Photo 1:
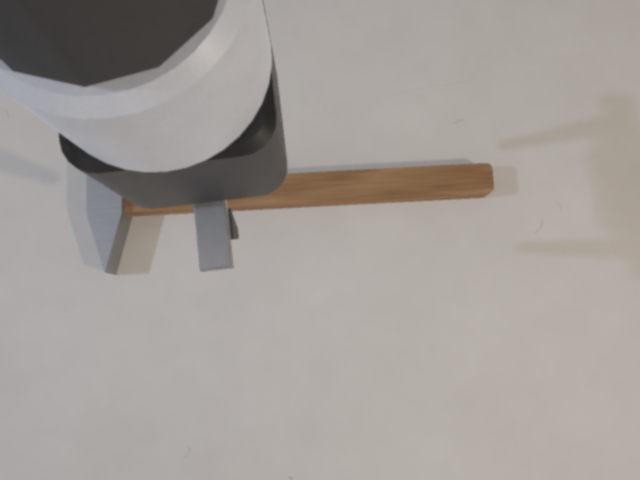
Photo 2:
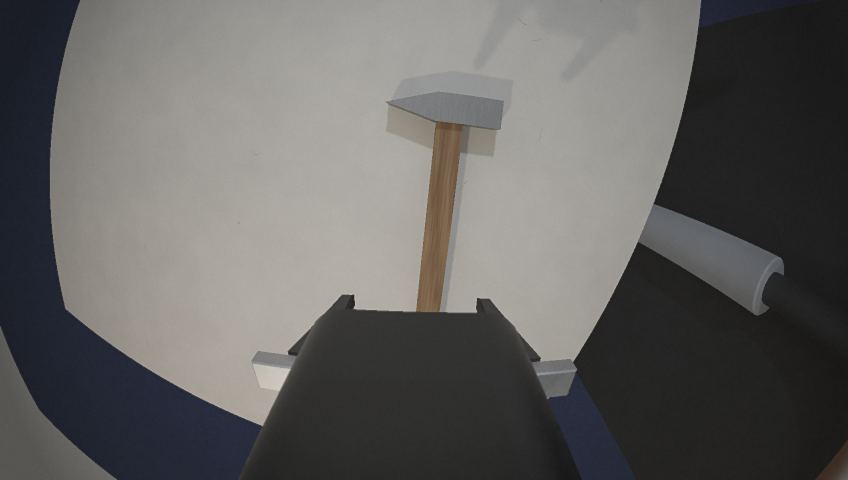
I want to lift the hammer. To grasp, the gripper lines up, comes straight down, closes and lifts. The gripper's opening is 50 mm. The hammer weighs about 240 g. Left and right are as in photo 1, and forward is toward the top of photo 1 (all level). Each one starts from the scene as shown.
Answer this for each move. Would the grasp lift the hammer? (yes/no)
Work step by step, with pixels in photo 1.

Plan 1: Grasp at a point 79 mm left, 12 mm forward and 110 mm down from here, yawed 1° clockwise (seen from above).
Open fingertips: (121, 154) and (126, 236)
Their height above the table: 16 mm
Way in: a finger hits the hammer at (114, 151).
Answer: no

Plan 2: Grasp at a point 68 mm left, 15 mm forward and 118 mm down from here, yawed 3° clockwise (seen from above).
Open fingertips: (144, 153) and (147, 233)
Their height above the table: 8 mm
Way in: clear.
The fingers overlap it by 8 mm from their tips.
Width at the pads: 18 mm
Once gripped, the pads press on it head-on.
Weight: about 240 g
Center of mass: (140, 194), 4 mm horizontally from the middle of where it's gripped
The pads can hold that.
Answer: yes

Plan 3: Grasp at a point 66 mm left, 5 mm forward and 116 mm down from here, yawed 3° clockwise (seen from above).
Open fingertips: (145, 167) and (148, 248)
Their height above the table: 10 mm
Way in: clear.
The fingers overlap it by 5 mm from their tips.
Width at the pads: 18 mm
Once gripped, the pads press on it head-on.
Weight: about 240 g
Center of mass: (140, 194), 5 mm horizontally from the middle of where it's gripped
The pads can hold that.
Answer: yes

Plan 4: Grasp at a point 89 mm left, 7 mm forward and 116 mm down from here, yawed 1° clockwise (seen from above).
Open fingertips: (107, 164) and (112, 245)
Their height above the table: 10 mm
Way in: a finger hits the hammer at (102, 245).
Answer: no

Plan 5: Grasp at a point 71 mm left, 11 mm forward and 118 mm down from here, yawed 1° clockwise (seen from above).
Open fingertips: (138, 158) and (143, 238)
Their height above the table: 8 mm
Way in: clear.
The fingers overlap it by 7 mm from their tips.
Width at the pads: 18 mm
Once gripped, the pads press on it head-on.
Weight: about 240 g
Center of mass: (140, 194), 2 mm horizontally from the middle of where it's gripped
The pads can hold that.
Answer: yes

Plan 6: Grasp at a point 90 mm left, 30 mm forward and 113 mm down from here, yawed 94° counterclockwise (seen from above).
Open fingertips: (67, 174) and (148, 159)
Their height above the table: 13 mm
Way in: clear.
The fingers overlap it by 8 mm from their tips.
Width at the pads: 20 mm
Once gripped, the pads press on it about 5° from head-on.
Weight: about 240 g
Center of mass: (140, 194), 26 mm horizontally from the middle of where it's gripped
The pads can hold that.
Answer: yes
